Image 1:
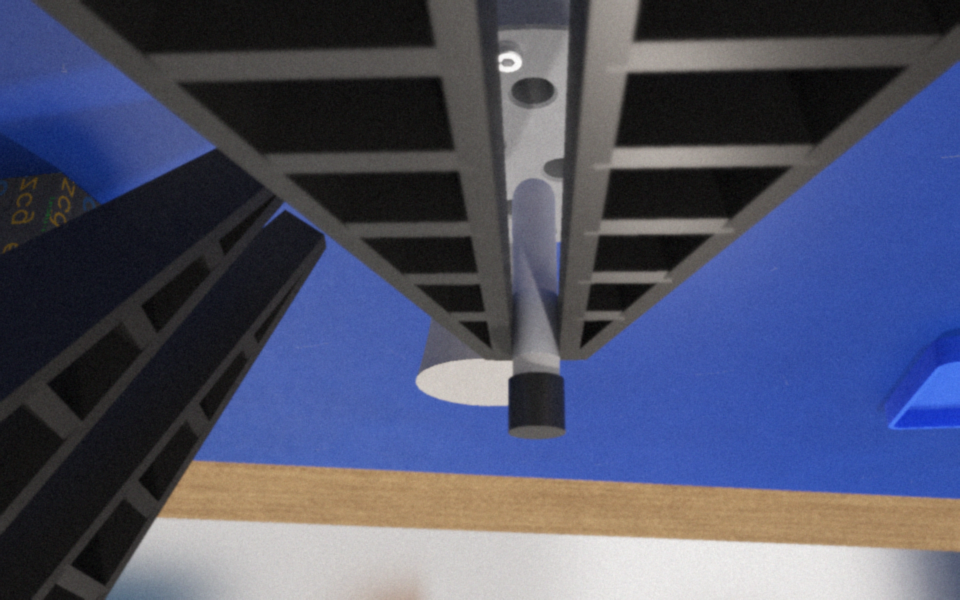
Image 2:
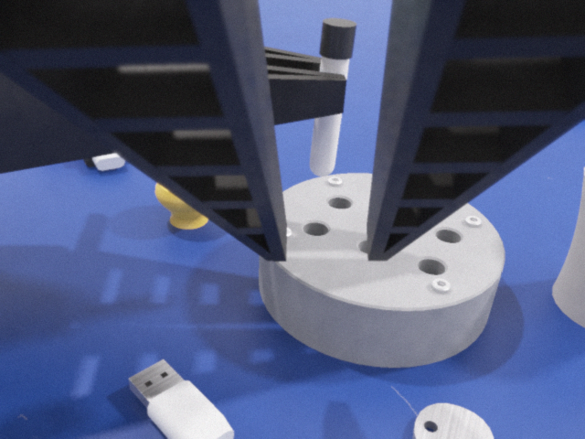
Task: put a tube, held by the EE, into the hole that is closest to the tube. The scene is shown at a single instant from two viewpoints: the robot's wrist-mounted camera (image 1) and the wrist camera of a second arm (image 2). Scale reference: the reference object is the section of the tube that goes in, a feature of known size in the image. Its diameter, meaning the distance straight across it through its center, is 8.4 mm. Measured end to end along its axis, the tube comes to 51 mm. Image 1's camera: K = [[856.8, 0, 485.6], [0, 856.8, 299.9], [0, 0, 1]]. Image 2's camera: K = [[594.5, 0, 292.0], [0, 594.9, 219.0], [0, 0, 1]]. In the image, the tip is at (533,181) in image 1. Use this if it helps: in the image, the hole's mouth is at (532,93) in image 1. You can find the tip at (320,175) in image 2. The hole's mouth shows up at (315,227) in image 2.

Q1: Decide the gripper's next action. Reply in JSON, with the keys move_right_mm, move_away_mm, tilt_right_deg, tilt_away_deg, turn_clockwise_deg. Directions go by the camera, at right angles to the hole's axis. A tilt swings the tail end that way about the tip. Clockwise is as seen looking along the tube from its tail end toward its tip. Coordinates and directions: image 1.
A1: {"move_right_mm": 0.0, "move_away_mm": 0.0, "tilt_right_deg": 0, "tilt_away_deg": -2, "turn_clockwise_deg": 0}
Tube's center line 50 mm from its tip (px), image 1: (536,429)
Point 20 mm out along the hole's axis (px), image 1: (533,175)
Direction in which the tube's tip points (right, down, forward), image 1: [0.01, -0.93, 0.38]
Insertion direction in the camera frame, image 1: [0.02, -0.91, 0.41]
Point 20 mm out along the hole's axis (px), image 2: (320,178)
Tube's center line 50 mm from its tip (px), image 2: (339,24)
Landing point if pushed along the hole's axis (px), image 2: (315,227)
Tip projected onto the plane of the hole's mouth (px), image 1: (532,93)

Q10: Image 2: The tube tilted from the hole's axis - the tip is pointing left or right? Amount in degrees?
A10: Left, 2°

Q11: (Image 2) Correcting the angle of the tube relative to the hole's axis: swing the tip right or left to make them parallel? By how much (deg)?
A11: Right, 2°
